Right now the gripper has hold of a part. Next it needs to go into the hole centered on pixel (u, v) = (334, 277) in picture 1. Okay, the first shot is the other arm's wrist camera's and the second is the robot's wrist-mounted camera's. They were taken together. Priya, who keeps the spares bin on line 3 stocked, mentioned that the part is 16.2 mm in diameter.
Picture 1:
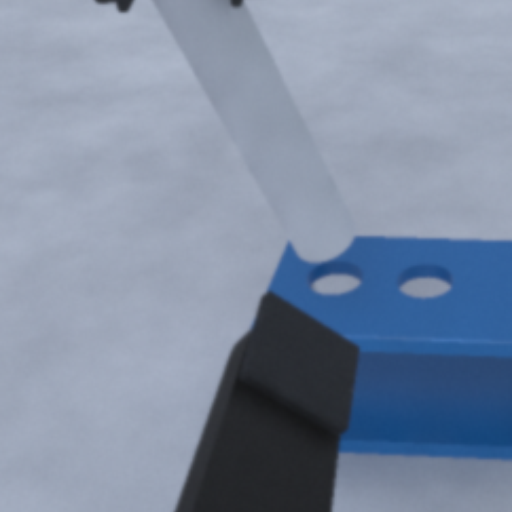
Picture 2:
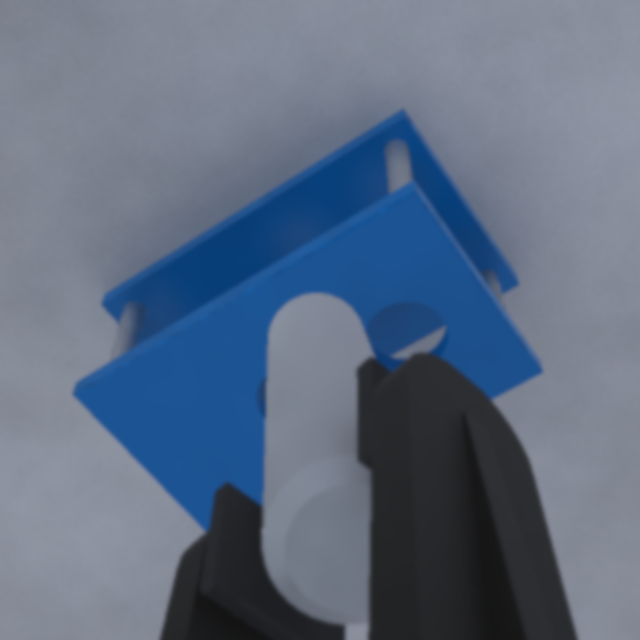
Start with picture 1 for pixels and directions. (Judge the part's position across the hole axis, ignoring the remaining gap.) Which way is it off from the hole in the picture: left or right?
Left
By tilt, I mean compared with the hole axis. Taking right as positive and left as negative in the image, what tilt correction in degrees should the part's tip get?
-17°
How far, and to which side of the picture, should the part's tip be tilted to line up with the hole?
17° to the left
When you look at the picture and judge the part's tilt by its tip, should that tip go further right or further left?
The tip should go further left.
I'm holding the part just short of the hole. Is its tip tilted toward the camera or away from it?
Away from the camera.
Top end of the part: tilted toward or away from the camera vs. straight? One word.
toward
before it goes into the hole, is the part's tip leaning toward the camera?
no
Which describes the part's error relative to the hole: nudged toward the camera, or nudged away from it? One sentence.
It's nudged toward the camera.
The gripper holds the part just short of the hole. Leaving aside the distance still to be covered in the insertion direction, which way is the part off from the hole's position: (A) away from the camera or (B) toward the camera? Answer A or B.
B
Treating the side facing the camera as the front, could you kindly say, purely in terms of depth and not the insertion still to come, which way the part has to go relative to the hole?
Toward the back
